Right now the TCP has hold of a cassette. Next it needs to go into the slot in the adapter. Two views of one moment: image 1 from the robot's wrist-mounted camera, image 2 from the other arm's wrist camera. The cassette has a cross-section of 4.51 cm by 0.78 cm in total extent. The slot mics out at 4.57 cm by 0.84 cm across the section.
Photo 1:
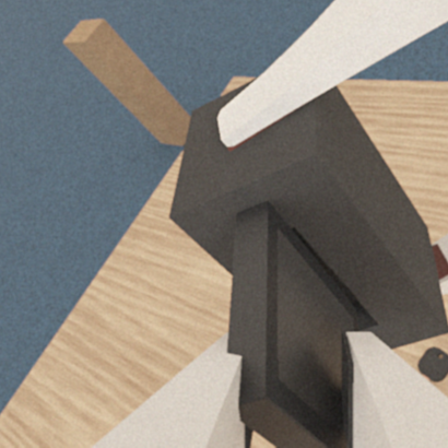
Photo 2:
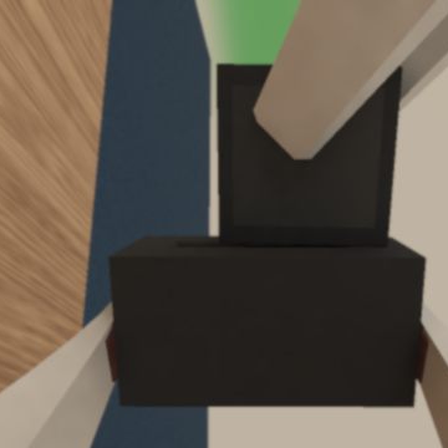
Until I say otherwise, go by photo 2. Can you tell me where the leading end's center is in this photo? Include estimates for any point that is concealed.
(302, 242)

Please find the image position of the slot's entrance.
(258, 244)

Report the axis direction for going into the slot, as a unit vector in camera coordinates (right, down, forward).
[0.00, 0.97, 0.25]

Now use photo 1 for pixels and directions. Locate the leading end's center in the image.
(302, 264)

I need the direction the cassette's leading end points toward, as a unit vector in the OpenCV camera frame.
[-0.03, -0.67, 0.74]

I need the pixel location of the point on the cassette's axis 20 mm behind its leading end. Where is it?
(305, 338)

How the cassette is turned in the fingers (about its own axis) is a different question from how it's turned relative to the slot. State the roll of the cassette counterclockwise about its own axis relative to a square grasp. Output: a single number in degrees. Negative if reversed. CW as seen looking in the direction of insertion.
28

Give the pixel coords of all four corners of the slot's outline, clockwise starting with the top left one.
(261, 243), (293, 230), (379, 327), (351, 336)

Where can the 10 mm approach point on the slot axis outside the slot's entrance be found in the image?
(327, 323)

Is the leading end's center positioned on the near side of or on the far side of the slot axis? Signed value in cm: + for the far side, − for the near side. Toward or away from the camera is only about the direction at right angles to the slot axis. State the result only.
-1.1

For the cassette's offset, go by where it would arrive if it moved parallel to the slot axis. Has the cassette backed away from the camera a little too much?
No

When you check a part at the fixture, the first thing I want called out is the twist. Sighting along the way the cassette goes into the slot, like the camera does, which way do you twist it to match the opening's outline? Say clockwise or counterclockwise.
counterclockwise

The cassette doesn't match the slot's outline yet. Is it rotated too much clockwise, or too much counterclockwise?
It's rotated too much clockwise.

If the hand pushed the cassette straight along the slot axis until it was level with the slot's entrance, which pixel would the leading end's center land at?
(301, 262)

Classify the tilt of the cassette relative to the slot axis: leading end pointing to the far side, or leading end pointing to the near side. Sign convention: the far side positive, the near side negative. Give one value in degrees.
2

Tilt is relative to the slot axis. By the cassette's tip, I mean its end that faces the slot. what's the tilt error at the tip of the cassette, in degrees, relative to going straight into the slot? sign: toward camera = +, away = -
-2°

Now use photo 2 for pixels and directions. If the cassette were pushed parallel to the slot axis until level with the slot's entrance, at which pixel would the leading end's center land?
(302, 244)

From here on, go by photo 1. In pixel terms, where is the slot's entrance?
(325, 289)

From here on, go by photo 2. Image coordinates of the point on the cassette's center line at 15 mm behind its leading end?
(304, 186)

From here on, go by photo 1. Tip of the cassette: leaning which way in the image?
Left

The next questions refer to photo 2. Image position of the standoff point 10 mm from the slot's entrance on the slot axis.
(258, 207)
